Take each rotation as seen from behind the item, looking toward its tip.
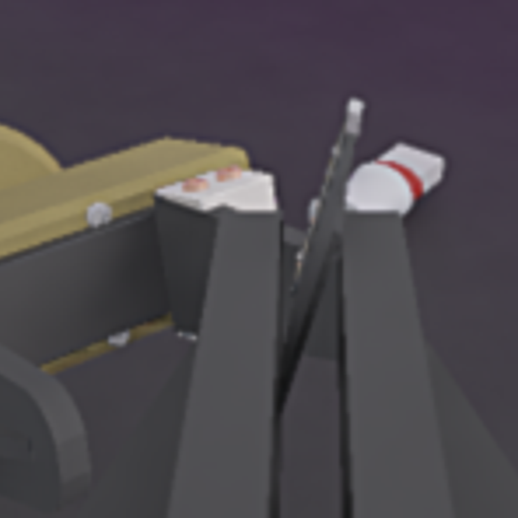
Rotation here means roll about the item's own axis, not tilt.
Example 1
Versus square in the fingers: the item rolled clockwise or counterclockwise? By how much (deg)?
18 deg clockwise
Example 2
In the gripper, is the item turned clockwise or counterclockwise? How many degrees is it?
18 deg clockwise
